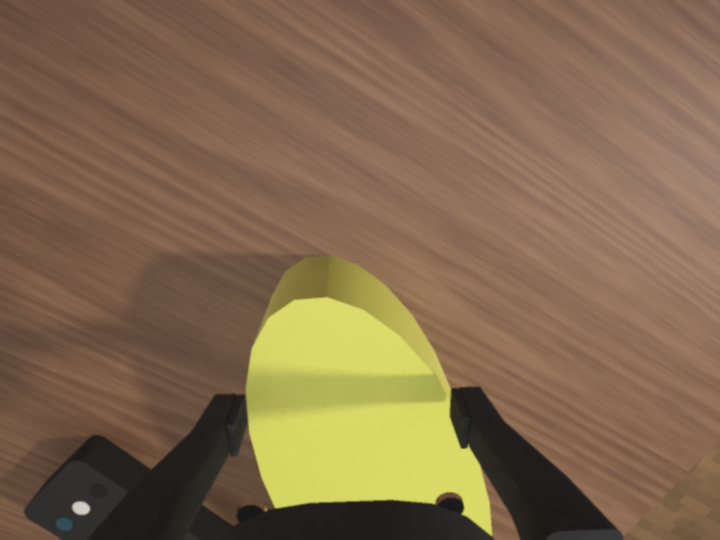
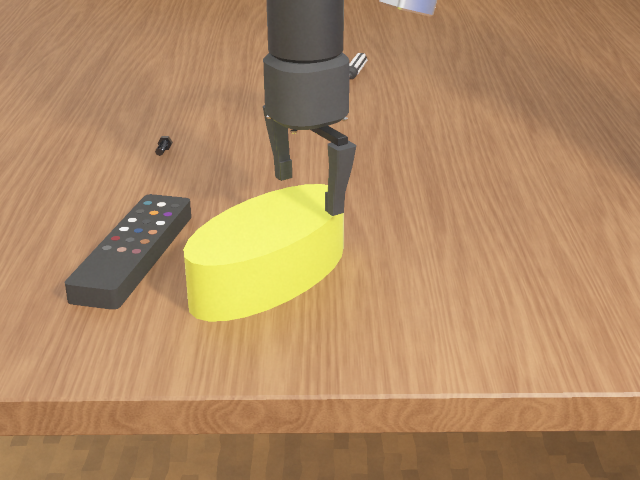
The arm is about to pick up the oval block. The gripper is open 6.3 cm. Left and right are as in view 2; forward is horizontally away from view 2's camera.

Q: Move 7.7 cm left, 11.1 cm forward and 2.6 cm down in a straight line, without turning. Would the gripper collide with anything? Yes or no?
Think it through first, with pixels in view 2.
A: Path of the gripper's tip: (308, 194) to (221, 167)
Height above the table: 5.2 cm to 2.6 cm
After 4.0 cm, a finger hits the oval block at (296, 201).
Answer: Yes
